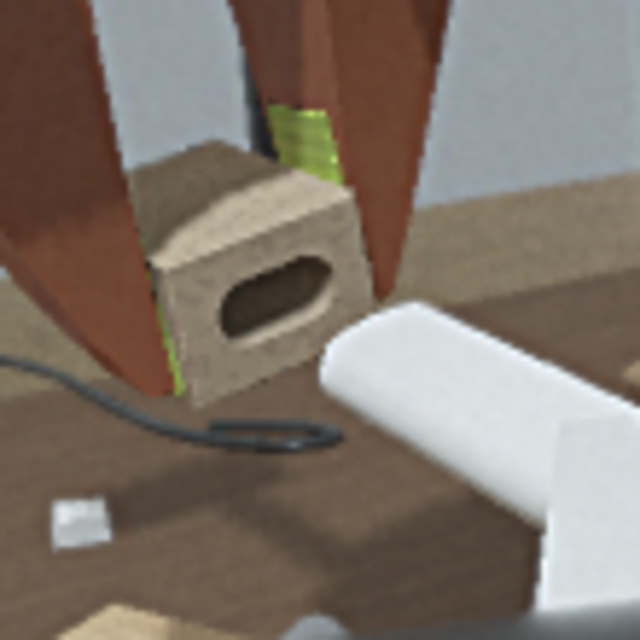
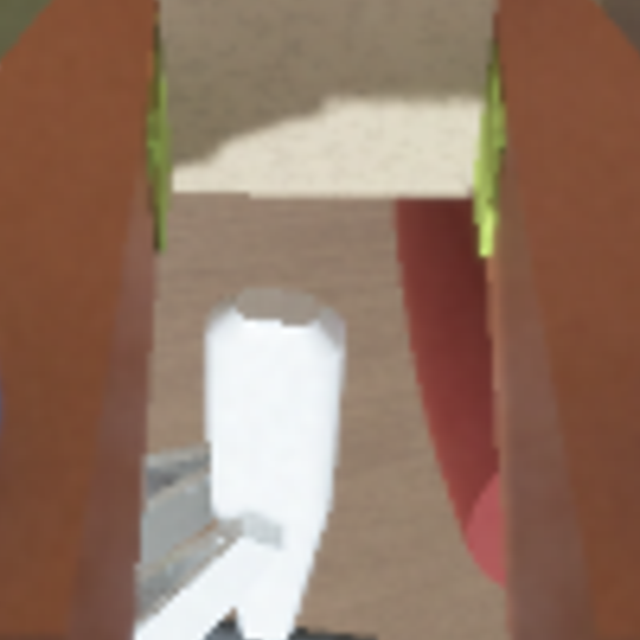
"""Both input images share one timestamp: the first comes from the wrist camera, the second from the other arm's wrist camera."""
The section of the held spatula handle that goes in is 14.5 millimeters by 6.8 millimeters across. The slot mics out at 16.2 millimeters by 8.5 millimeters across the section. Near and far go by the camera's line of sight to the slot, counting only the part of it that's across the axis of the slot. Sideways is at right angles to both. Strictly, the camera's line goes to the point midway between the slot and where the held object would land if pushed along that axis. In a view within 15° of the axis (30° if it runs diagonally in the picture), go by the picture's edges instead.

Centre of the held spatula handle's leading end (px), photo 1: [360, 342]
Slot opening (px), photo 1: [278, 300]
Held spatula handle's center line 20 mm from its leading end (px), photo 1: [467, 400]
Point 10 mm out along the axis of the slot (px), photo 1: [320, 322]
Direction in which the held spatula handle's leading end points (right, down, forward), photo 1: [-0.56, -0.25, 0.79]
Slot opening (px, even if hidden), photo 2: [322, 112]
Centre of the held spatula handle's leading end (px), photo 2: [277, 306]
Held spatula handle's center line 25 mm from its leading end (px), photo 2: [273, 426]
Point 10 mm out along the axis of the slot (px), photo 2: [320, 174]
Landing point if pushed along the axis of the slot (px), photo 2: [276, 150]
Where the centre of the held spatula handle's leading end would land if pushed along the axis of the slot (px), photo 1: [240, 279]
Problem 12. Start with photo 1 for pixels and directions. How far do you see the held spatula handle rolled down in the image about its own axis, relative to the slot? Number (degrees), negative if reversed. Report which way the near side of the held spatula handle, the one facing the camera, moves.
7
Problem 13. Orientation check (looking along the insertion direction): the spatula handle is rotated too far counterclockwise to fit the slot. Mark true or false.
True
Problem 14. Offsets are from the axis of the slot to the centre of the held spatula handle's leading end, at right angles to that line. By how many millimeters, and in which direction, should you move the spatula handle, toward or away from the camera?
6 mm away from the camera
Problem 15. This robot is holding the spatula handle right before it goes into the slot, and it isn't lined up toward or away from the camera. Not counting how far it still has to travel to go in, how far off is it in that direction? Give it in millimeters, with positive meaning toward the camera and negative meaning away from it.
+6 mm
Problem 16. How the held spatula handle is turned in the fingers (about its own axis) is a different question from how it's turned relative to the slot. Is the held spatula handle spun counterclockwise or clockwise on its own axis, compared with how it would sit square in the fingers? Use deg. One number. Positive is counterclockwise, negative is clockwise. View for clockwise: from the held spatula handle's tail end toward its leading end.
7
